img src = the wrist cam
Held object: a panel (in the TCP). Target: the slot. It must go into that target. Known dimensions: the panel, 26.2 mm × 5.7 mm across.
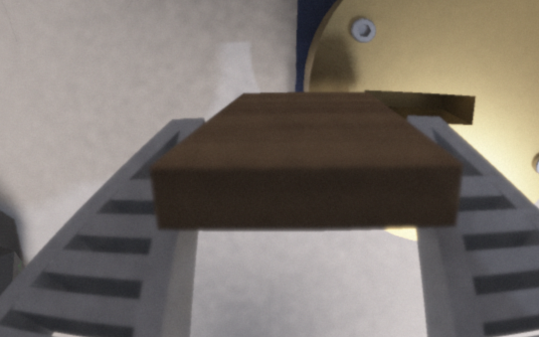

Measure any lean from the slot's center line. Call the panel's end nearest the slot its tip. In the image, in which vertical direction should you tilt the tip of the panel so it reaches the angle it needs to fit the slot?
Up
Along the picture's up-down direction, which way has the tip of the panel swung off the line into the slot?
Downward
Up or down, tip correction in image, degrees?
Up 2°
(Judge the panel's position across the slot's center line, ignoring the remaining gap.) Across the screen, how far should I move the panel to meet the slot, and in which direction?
27.3 mm to the right
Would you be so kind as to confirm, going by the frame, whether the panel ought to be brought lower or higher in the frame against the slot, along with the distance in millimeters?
Lower, 1.6 mm
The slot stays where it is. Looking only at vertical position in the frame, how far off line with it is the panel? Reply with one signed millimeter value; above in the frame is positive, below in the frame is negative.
+1.6 mm
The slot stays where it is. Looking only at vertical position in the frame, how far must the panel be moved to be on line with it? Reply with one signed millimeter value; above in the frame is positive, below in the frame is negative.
-1.6 mm
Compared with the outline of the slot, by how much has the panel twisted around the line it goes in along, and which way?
Anticlockwise, 2°.
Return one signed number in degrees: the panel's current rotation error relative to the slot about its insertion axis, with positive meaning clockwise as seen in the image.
-2
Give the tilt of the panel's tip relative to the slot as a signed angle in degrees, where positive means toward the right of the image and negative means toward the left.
+2°
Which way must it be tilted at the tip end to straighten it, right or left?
left
